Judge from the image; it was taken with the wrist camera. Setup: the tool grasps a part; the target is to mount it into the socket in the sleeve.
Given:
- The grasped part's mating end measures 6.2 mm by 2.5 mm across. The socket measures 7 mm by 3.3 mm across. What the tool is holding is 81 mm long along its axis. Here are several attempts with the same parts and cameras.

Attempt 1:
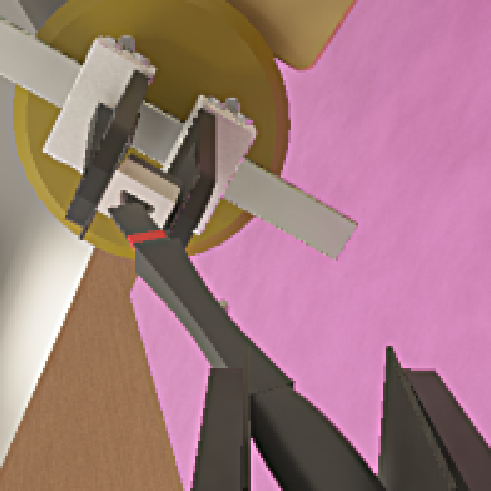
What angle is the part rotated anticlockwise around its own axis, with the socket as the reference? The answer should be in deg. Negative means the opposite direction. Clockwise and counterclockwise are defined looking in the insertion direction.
+29
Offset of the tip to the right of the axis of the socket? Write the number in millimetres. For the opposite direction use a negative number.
-1.1
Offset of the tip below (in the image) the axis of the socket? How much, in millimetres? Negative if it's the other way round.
-0.9
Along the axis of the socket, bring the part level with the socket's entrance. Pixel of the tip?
[129, 201]

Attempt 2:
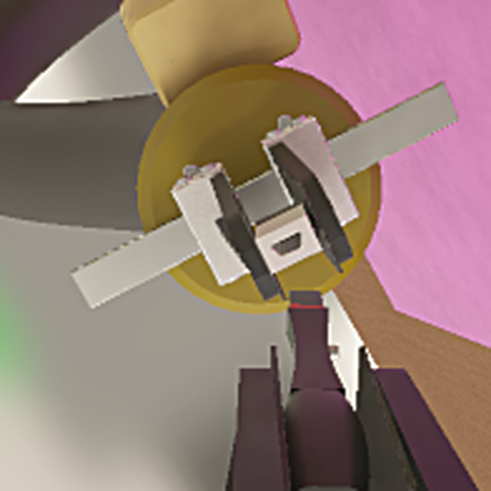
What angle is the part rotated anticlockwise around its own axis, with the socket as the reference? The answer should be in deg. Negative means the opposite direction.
-27
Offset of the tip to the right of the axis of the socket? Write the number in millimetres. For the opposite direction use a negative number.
+2.6
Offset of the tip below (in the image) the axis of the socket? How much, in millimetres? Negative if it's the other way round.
+5.5
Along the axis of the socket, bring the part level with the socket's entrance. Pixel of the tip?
[300, 270]

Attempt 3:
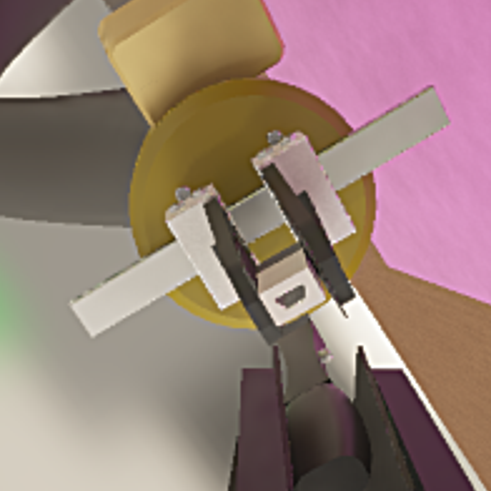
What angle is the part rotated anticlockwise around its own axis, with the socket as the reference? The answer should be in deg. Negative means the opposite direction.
0
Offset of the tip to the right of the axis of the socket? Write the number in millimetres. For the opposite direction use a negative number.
-0.3
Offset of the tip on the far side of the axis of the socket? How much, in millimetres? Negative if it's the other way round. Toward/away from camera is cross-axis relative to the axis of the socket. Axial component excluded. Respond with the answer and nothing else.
-0.2
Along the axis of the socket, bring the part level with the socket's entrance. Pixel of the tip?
[291, 296]

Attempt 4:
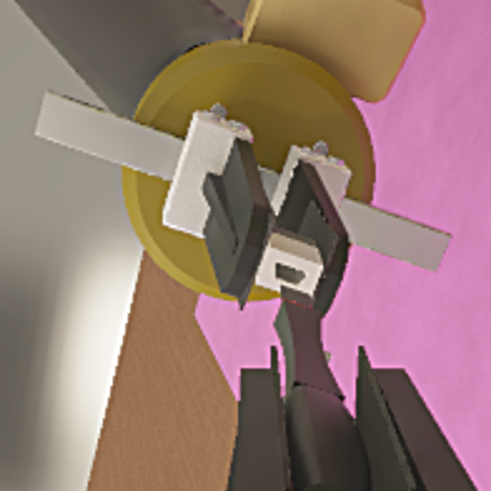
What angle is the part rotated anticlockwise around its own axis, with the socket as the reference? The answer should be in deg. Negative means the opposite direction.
0
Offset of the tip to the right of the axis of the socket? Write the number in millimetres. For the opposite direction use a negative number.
0.0
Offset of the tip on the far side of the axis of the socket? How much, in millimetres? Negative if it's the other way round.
-0.1
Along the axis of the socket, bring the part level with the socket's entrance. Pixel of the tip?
[289, 274]

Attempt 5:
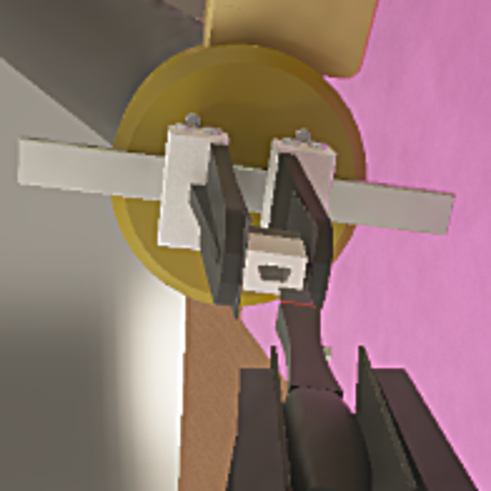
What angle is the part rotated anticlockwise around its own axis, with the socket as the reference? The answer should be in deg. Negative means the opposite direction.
-1
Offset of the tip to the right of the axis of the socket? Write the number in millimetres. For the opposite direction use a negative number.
+3.0
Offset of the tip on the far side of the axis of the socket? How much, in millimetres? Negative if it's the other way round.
+1.8
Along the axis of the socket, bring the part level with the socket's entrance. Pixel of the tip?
[290, 280]

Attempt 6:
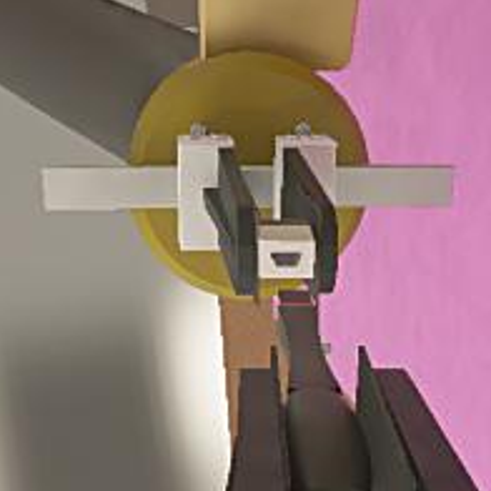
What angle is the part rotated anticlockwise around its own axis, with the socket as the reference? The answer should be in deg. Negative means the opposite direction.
0
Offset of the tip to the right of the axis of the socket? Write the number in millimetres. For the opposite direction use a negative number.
0.0
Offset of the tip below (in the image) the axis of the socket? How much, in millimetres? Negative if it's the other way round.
0.0
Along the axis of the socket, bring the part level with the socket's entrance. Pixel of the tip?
[286, 259]

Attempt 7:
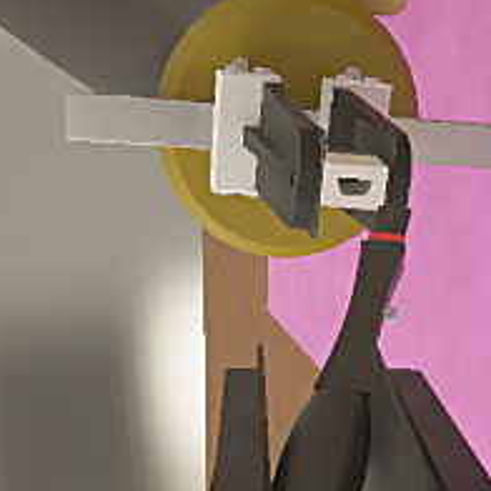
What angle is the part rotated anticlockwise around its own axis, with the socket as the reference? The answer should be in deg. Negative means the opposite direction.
+4
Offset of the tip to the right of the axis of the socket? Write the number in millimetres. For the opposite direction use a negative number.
+5.5
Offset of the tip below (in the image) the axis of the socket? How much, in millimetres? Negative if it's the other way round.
+1.9
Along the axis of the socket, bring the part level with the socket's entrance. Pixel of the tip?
[382, 196]
